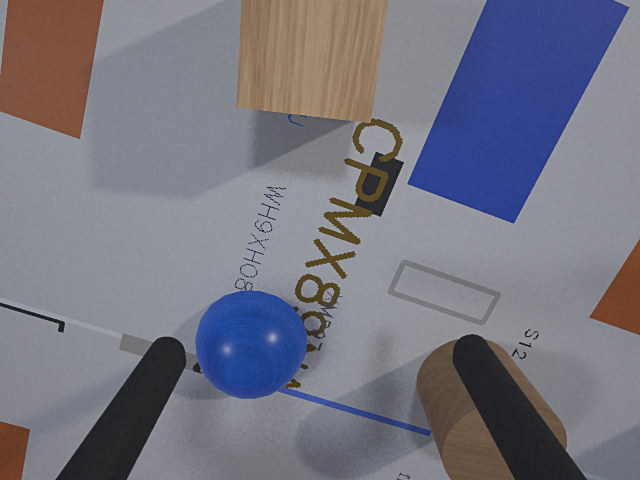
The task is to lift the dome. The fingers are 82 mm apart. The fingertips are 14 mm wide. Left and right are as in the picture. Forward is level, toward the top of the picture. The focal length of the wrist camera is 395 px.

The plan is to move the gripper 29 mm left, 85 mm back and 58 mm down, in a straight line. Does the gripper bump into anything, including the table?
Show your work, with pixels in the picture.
Path of the gripper's tip: (319, 352) to (263, 430)
Height above the table: 102 mm to 44 mm
Nothing is in the way.
Answer: No.

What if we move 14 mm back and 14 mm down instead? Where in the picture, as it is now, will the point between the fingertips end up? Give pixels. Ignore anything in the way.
(319, 364)

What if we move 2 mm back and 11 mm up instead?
(319, 382)
